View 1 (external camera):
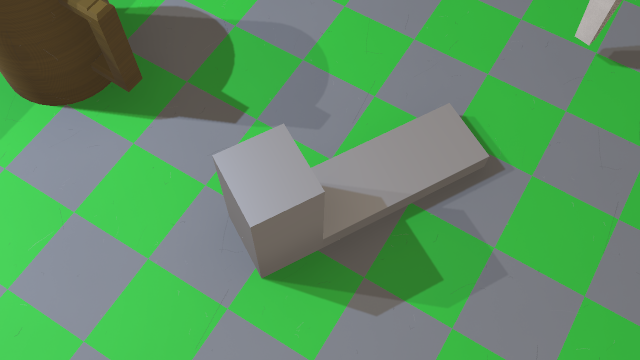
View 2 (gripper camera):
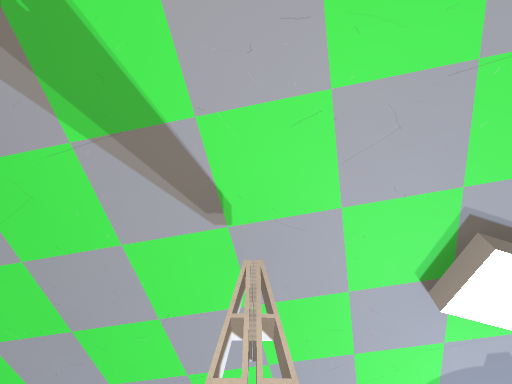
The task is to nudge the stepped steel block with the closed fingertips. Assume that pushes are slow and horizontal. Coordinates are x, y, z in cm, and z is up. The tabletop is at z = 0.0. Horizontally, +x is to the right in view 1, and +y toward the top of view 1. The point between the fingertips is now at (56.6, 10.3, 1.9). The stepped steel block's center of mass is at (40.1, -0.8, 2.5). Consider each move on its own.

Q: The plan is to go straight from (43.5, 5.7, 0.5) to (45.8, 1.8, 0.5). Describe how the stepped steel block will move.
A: It slides, and turns clockwise by about 20° (seen from above).

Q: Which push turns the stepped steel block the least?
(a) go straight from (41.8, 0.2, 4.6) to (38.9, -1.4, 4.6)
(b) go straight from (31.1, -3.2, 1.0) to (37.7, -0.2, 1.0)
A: (a)

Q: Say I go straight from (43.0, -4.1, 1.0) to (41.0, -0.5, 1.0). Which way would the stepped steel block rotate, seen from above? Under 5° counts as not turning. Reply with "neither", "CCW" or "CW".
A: CCW

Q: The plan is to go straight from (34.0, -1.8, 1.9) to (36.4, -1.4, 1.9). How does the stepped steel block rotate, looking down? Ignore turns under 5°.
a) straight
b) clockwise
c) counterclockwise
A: a

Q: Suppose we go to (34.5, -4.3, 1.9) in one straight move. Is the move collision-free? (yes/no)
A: no

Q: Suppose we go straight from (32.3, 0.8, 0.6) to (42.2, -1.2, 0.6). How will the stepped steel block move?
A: It slides, and turns counterclockwise by about 20° (seen from above).

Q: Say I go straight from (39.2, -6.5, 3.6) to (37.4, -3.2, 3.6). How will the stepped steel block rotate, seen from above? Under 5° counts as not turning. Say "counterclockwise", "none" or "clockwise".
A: clockwise

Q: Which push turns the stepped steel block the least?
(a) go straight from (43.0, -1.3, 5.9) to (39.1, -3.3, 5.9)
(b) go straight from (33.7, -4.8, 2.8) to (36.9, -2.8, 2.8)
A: (b)

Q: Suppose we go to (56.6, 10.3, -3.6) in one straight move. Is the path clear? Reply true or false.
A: false

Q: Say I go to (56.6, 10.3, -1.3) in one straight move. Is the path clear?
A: No

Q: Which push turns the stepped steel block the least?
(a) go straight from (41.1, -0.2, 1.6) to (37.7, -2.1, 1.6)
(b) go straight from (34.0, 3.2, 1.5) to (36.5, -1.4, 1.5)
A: (a)
